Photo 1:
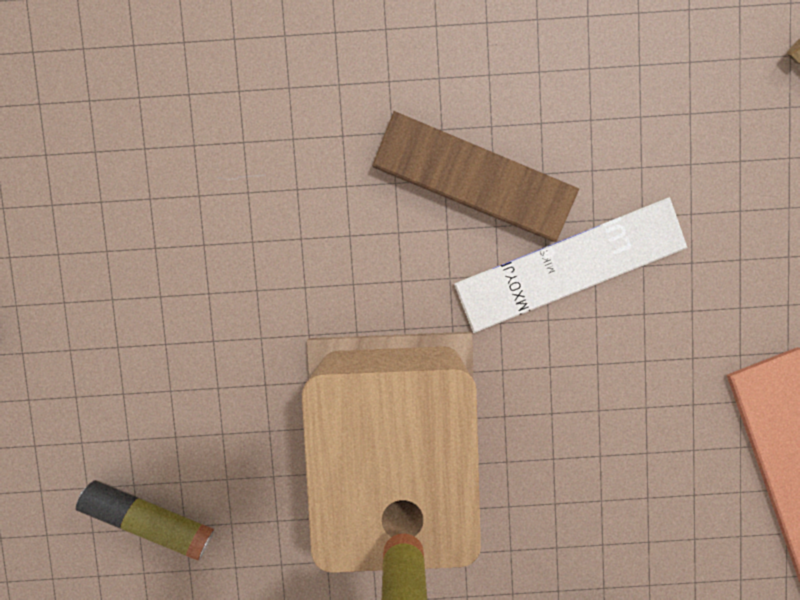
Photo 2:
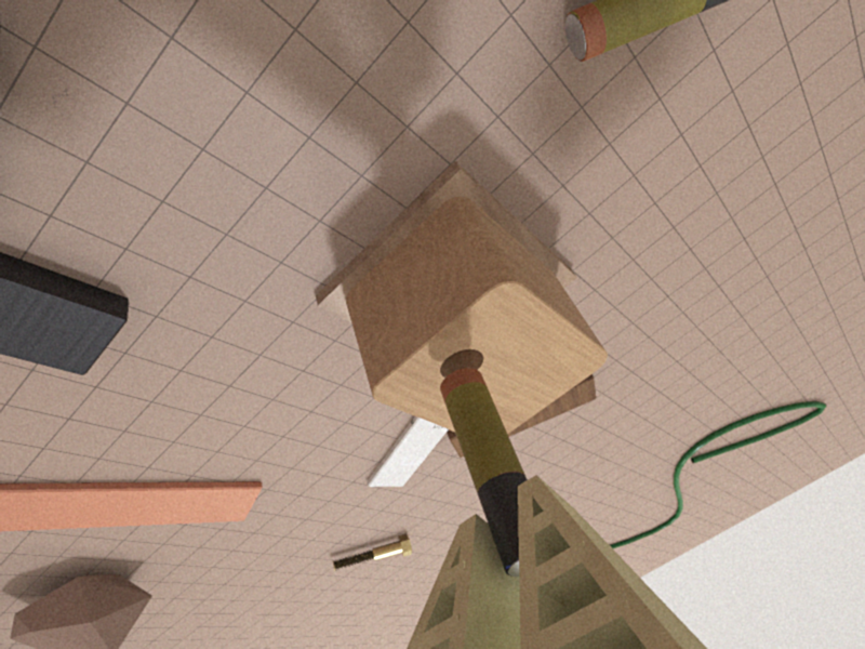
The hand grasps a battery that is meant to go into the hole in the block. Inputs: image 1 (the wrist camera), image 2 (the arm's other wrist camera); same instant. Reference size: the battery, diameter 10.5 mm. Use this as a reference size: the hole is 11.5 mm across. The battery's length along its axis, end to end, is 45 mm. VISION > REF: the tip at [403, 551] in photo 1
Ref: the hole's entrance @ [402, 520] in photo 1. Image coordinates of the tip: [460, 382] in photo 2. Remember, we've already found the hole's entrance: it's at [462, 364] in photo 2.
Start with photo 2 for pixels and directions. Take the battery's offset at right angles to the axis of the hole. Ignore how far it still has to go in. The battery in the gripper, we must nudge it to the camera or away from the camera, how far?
Away from the camera, 4.1 mm.

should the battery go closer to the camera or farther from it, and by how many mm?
farther from the camera, 4.1 mm

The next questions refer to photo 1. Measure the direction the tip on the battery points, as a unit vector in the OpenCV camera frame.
[-0.01, -0.14, 0.99]

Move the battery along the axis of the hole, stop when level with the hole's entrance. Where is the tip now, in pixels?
[403, 535]

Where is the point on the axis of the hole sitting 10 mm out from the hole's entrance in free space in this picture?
[402, 540]

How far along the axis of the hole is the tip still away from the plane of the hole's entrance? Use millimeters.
7.4 mm

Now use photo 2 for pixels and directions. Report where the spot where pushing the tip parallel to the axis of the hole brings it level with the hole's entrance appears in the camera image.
[451, 358]

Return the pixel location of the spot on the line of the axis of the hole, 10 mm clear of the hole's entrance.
[475, 396]

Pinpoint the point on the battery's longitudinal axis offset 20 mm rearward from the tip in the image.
[489, 453]

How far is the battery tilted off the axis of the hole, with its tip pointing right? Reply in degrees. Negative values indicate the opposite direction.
1

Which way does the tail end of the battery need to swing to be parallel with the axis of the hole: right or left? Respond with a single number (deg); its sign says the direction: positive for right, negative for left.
1

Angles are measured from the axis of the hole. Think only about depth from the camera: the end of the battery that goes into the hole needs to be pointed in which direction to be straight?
Toward the camera

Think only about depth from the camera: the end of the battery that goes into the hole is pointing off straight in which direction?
Away from the camera

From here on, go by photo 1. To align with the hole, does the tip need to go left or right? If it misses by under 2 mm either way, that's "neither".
neither
